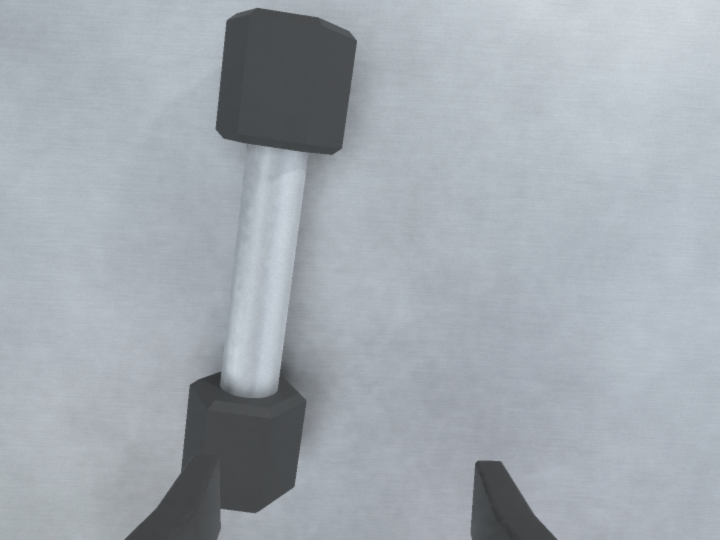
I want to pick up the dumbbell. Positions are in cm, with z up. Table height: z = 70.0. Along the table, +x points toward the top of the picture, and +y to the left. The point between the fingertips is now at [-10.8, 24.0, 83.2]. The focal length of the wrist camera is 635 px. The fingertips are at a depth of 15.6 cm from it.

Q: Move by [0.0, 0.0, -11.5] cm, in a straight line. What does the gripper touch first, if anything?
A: The dumbbell

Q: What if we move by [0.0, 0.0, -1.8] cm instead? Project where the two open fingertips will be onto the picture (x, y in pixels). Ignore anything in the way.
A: [234, 457] and [460, 462]

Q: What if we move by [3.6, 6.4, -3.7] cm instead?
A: [18, 311] and [233, 316]

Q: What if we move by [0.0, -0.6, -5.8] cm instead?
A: [274, 399] and [459, 403]

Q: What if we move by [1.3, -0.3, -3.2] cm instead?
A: [250, 393] and [463, 397]

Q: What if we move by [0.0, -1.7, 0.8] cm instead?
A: [284, 512] and [549, 517]
